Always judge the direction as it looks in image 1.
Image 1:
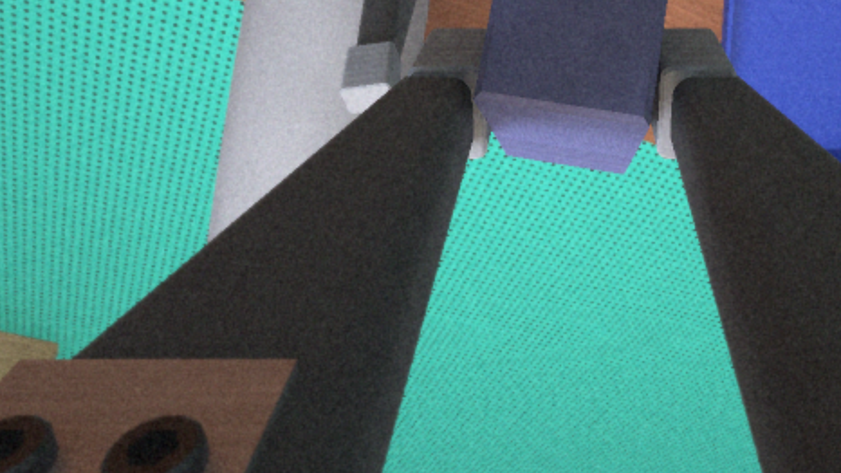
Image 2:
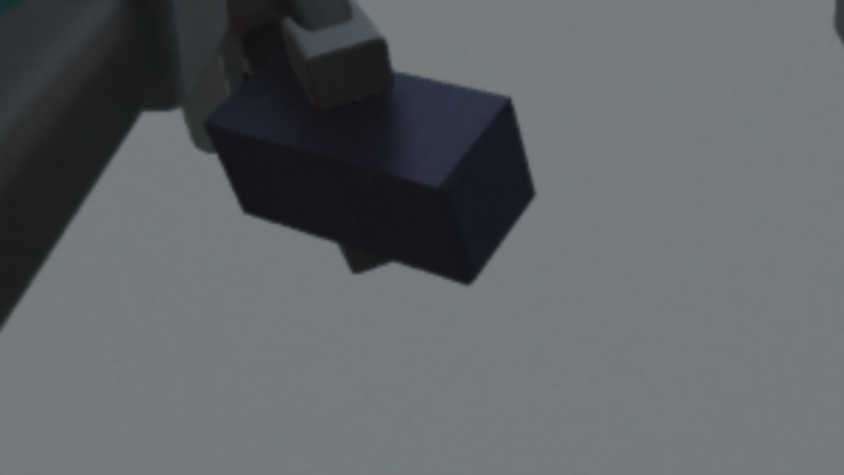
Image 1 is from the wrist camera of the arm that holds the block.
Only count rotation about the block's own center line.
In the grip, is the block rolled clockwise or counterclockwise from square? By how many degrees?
Clockwise, 9 deg
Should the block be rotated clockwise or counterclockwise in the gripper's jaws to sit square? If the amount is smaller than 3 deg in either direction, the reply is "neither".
Counterclockwise
